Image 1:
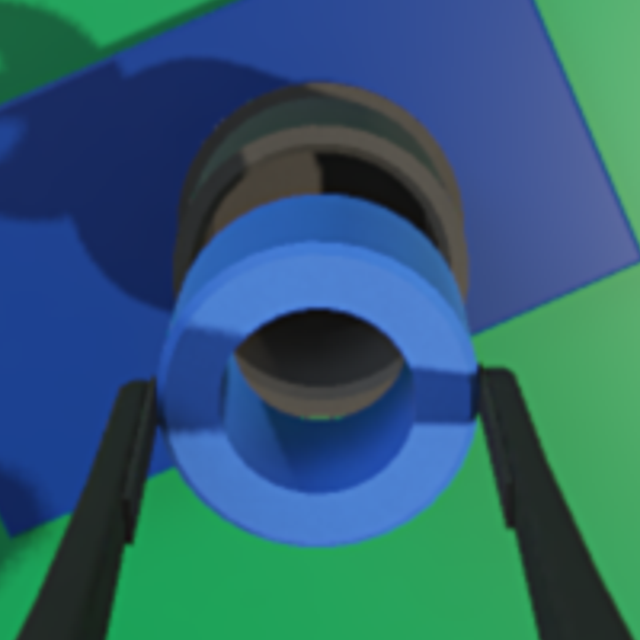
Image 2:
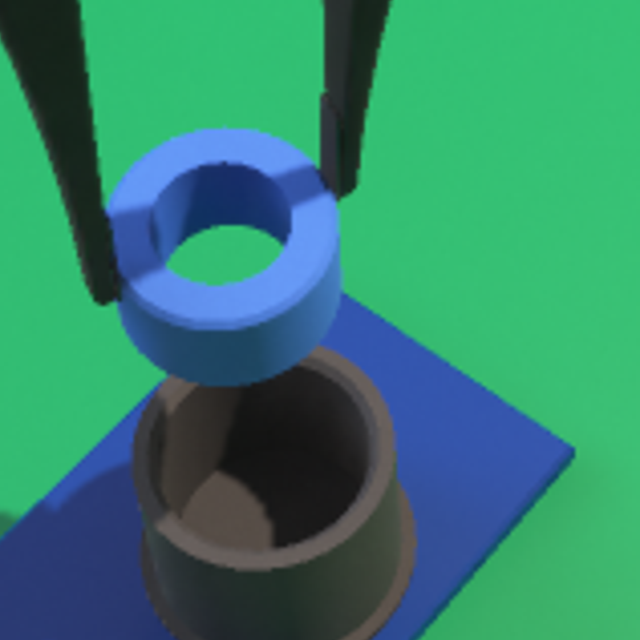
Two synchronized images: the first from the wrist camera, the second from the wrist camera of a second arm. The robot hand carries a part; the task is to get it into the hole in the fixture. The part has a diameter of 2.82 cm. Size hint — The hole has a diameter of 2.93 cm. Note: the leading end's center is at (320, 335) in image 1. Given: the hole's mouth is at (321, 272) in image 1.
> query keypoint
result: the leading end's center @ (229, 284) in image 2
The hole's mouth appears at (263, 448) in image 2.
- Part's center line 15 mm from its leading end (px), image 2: (220, 222)
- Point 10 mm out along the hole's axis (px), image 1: (321, 294)
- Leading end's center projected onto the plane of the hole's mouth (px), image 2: (253, 433)
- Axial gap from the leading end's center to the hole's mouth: 35.8 mm
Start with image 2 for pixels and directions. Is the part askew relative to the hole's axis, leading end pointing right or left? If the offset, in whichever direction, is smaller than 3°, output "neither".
neither
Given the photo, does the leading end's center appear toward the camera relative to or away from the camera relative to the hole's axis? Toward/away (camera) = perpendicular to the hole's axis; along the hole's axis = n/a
Away
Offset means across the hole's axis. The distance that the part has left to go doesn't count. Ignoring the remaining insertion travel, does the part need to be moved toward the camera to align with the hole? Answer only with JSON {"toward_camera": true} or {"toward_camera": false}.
{"toward_camera": true}
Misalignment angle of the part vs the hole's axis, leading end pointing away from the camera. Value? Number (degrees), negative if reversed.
+5
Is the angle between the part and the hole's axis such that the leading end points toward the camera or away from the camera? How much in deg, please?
Away, 5°
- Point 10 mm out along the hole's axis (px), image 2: (256, 409)
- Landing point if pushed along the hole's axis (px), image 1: (319, 249)
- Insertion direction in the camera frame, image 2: [0.04, 0.67, 0.74]
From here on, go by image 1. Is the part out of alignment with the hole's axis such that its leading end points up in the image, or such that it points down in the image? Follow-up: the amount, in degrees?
Up, 5°
